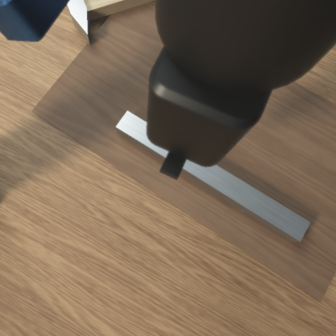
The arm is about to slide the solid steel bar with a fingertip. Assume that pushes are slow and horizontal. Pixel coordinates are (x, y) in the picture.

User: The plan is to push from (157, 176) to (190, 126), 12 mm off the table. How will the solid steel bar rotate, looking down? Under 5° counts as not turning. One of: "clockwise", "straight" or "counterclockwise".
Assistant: clockwise
